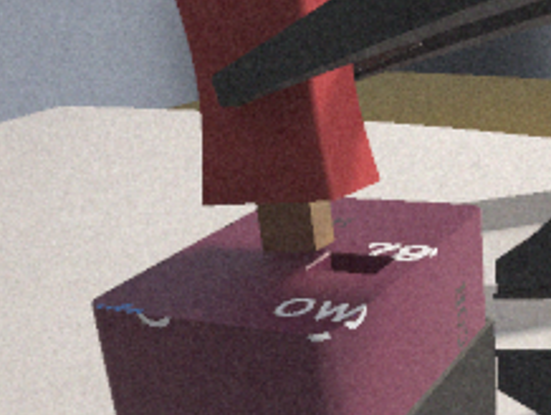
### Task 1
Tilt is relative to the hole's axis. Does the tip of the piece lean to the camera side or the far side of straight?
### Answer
It leans to the camera side, by 5°.

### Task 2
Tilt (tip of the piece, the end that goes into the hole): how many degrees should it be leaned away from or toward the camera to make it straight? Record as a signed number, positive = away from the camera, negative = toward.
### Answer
5°

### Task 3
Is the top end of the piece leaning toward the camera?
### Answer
No

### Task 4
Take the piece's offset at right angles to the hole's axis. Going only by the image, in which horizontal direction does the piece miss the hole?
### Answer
Leftward

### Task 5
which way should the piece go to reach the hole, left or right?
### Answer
right

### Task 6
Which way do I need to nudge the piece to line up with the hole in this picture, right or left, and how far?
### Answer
Right, 10 mm

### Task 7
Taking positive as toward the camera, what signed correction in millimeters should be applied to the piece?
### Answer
+11 mm

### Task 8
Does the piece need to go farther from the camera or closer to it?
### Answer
Closer to the camera, by 11 mm.
